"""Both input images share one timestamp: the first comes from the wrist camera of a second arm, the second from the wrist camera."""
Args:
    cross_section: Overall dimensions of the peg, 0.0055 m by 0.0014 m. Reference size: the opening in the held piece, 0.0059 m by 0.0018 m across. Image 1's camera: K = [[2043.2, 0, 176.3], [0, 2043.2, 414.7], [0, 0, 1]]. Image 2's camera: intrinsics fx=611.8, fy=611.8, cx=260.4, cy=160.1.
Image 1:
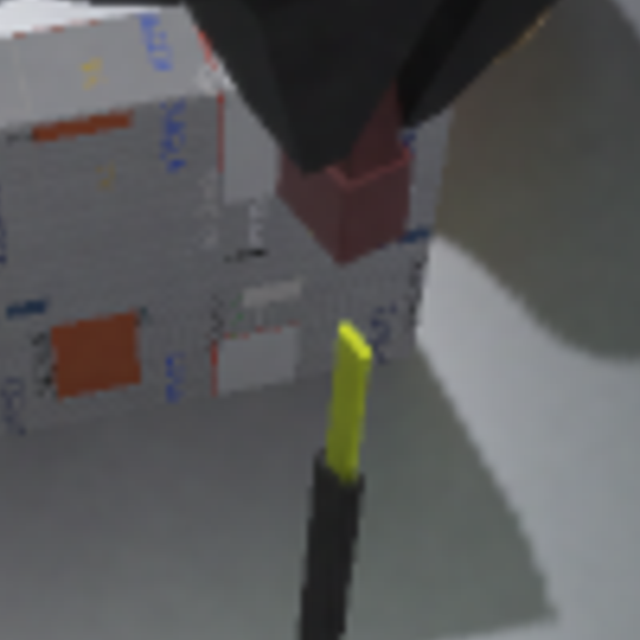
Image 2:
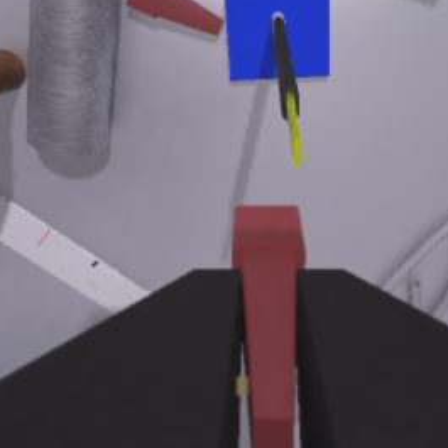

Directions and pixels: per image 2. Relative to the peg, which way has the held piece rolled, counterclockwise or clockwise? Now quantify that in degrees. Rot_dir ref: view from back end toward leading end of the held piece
clockwise, 3°

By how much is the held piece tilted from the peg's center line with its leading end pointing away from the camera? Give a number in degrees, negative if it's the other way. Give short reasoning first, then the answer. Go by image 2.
If it were straight, the held piece would be seen about 31° from end-on
It's seen about 28° from end-on
Its back end leans 31 - 28 = 3° towards the camera, so its leading end points away from the camera
Final answer: 3

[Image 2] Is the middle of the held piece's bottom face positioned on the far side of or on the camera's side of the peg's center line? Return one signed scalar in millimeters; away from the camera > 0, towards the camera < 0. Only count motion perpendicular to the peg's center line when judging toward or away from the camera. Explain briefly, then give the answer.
Image 2: leading end at x=266, y=247, peg at x=297, y=152
Image 1: leading end at x=340, y=214, peg at x=355, y=340
Let g be the gap along the axis, d the offset away from image 2's camera, and s the offset to the right in image 2
s ≈ -5.8 mm
In image 2 it looks 11.9 mm out along the axis: 0.38 g + 0.92 d + 0.07 s = 11.9
In image 1 it looks 12.7 mm out along the axis: 0.6 g - 0.57 d + 0.56 s = 12.7
Solving: g = 28.2 mm, d = 1.7 mm
Final answer: 1.7
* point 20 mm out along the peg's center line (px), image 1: x=368, y=231
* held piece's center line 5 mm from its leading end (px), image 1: x=342, y=181
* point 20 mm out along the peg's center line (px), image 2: x=305, y=204
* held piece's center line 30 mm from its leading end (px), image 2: x=272, y=409
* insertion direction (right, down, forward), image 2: [0.00, -0.39, 0.92]
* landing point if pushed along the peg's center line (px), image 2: x=265, y=163
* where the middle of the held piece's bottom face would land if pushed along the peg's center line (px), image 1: x=324, y=373
